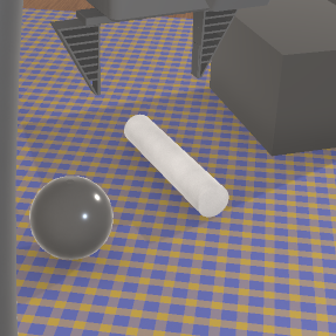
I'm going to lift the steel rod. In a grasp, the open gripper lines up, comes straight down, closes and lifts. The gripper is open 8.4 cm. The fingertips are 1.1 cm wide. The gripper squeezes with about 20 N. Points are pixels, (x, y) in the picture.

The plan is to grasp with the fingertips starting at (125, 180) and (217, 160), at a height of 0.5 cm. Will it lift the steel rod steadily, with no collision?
Yes.
